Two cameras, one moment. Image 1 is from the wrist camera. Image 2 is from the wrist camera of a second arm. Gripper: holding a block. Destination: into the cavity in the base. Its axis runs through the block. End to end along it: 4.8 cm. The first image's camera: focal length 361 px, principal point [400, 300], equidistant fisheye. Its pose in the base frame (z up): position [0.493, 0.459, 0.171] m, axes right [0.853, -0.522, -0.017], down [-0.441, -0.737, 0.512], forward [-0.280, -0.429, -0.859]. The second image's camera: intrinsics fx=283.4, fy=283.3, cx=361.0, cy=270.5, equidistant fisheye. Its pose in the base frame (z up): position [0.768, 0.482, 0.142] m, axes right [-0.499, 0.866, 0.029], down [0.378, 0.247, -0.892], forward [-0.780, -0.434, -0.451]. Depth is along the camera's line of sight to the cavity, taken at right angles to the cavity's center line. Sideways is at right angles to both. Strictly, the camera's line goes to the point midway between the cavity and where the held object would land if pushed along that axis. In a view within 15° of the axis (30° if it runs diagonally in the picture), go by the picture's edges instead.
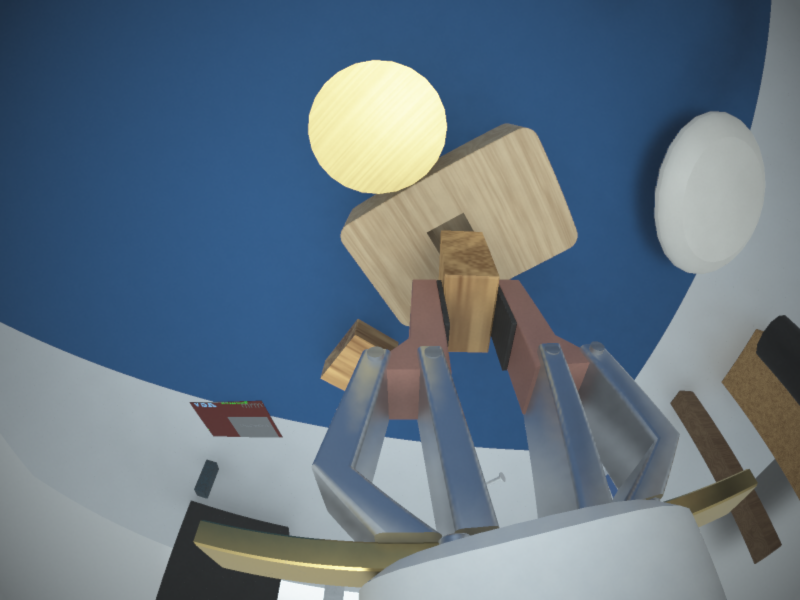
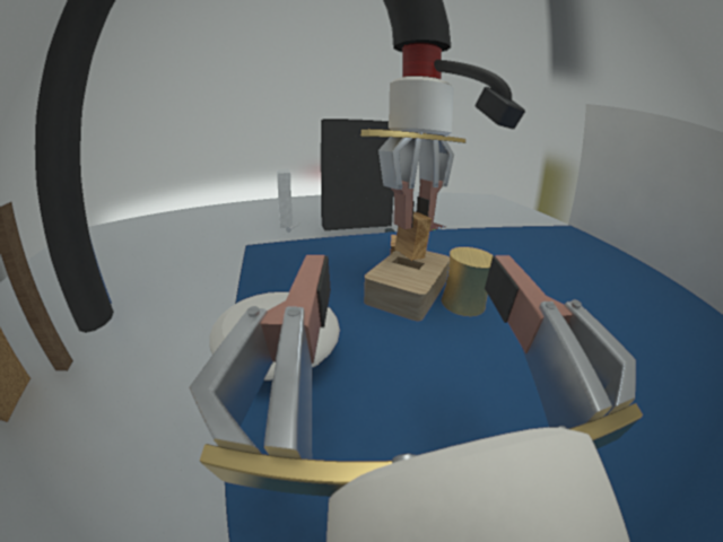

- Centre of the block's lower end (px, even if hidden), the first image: [459, 263]
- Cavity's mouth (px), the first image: [461, 251]
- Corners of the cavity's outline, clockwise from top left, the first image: [426, 232], [463, 212], [493, 268], [458, 286]
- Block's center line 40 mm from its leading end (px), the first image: [466, 306]
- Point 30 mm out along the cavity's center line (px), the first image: [470, 278]
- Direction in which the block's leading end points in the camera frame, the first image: [0.07, -0.50, 0.86]
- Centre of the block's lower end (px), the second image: [409, 254]
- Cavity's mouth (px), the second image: [408, 262]
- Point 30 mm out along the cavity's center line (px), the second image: [410, 238]
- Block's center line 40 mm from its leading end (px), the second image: [414, 221]
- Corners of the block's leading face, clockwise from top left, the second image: [395, 249], [407, 248], [423, 258], [411, 260]
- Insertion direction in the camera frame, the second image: [-0.03, 0.89, 0.45]
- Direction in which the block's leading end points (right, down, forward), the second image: [-0.08, 0.90, 0.43]
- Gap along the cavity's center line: 10.0 mm
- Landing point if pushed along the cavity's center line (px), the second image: [408, 261]
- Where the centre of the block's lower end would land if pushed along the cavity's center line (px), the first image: [456, 255]
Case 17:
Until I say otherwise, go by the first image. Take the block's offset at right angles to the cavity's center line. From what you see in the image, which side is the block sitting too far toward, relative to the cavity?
The left
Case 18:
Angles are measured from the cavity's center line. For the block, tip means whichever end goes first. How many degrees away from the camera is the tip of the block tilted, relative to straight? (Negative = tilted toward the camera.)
1.6°
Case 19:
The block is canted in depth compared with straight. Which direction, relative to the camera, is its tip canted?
Away from the camera
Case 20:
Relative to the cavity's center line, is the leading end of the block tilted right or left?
Right
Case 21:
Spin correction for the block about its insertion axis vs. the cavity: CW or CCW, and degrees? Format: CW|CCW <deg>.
CCW 31.1
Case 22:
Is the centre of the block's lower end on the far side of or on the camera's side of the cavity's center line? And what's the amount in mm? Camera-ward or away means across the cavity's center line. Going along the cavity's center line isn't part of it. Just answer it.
Far side, 1.4 mm
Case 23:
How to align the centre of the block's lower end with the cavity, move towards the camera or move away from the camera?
Towards
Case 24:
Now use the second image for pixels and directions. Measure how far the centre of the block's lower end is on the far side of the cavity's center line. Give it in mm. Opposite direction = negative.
3.2
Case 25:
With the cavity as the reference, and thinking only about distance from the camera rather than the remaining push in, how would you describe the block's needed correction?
Closer to the camera
